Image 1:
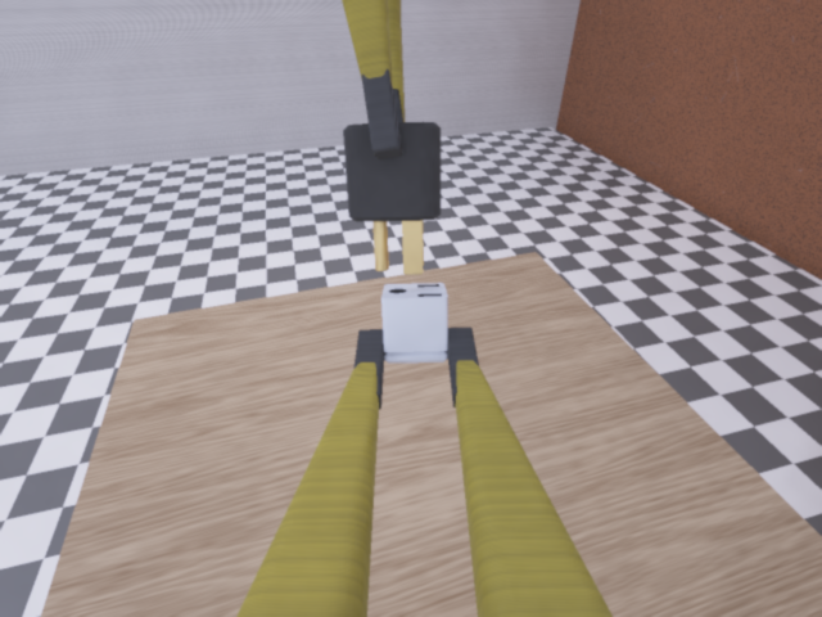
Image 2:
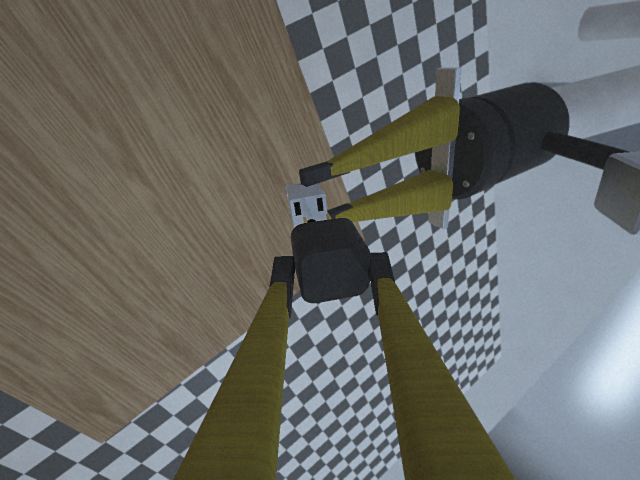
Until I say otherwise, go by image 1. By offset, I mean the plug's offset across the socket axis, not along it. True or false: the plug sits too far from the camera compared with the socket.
False

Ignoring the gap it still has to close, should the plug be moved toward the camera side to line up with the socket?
No

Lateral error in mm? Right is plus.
-5 mm

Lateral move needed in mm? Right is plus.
5 mm
